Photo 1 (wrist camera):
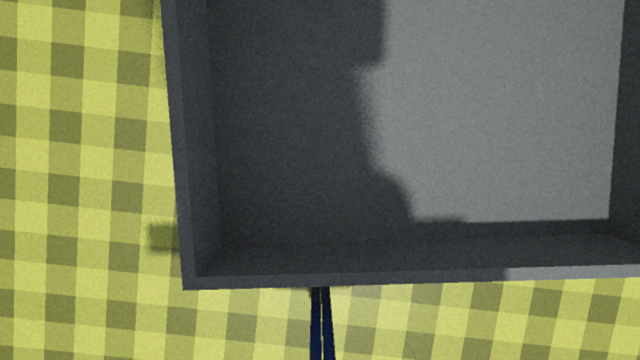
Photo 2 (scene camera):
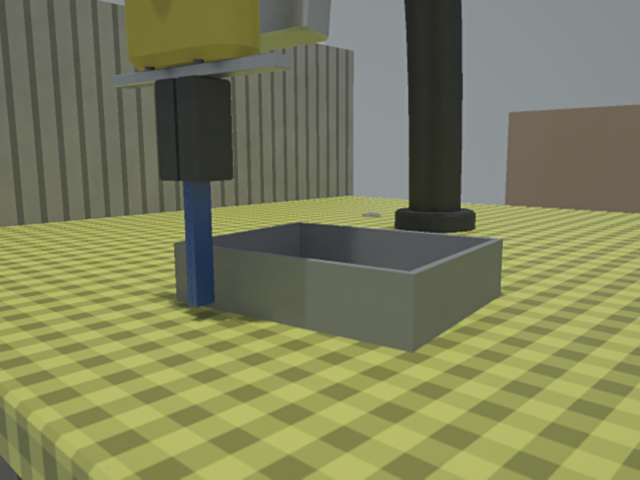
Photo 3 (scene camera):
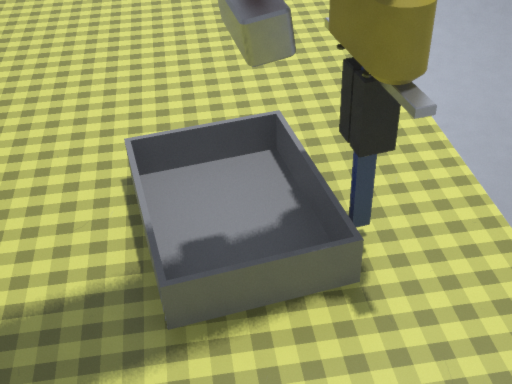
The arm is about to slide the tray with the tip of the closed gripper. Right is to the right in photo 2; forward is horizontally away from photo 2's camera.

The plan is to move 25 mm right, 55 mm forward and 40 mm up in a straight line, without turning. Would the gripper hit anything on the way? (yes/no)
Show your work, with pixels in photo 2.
Path of the gripper's tip: [201, 304] to [261, 214]
Height above the table: 8 mm to 48 mm
After 13 mm, a finger hits the tray at [221, 248].
Answer: yes
